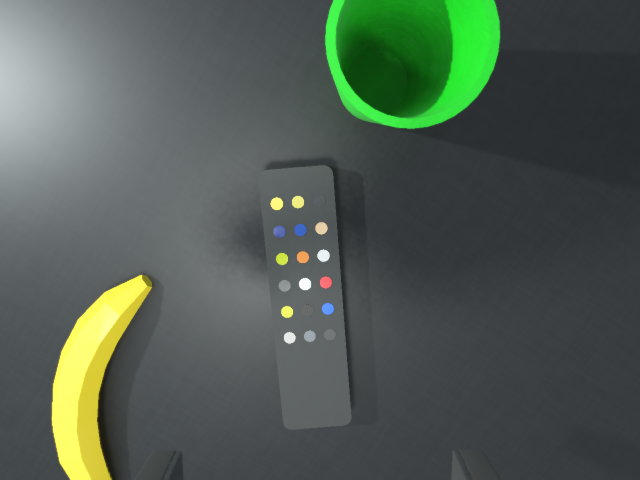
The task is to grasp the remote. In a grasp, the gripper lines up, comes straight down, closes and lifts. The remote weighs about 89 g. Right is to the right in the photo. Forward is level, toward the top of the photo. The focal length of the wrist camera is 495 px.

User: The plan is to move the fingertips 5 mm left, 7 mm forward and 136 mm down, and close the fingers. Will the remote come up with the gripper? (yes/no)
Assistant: no

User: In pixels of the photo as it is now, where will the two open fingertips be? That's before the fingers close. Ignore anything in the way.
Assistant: (236, 310) and (380, 310)

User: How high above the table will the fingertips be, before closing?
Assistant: 22 mm

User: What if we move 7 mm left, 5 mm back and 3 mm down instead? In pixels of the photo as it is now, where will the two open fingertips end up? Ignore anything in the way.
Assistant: (164, 478) and (426, 477)

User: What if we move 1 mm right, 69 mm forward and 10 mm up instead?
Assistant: (163, 256) and (476, 256)

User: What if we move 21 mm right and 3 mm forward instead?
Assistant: (252, 461) and (521, 460)

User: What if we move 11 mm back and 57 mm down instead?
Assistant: (220, 409) and (414, 409)
